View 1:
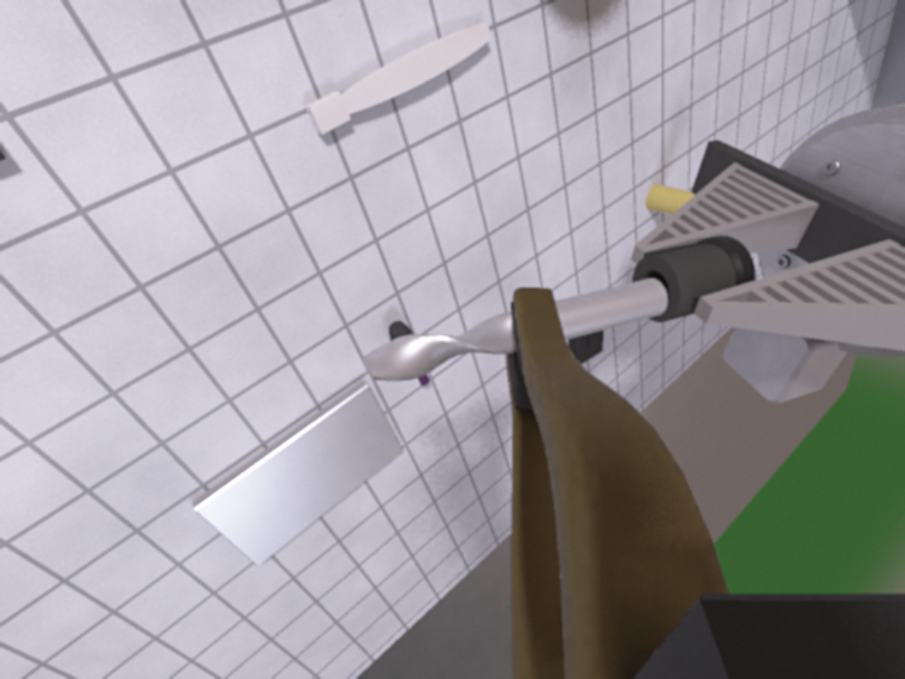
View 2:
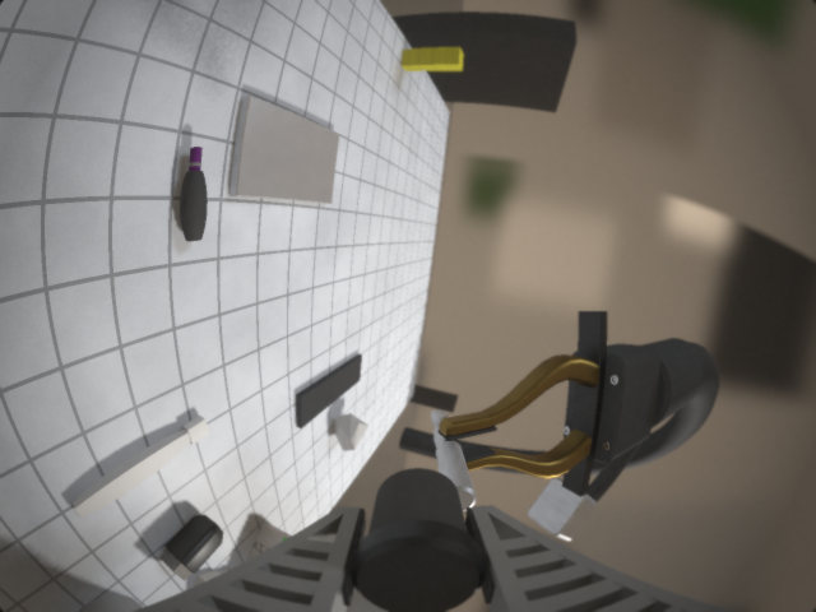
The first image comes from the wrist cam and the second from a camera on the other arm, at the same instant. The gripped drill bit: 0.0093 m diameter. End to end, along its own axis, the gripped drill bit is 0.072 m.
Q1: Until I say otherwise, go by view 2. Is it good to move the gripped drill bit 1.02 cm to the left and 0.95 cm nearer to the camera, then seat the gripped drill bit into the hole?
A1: Yes. It's already straight, so go ahead.
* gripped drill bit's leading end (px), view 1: [656, 296]
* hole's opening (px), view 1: [654, 289]
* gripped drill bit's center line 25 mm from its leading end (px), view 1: [568, 318]
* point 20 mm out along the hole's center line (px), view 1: [593, 304]
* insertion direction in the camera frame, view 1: [0.93, -0.23, 0.29]
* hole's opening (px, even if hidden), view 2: [417, 502]
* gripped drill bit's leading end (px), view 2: [459, 501]
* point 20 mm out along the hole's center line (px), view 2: [417, 462]
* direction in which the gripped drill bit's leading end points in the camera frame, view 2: [-0.02, 0.00, -1.00]
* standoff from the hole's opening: 1.13 cm
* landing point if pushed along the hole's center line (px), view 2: [465, 526]
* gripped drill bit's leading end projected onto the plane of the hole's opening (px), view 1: [692, 287]
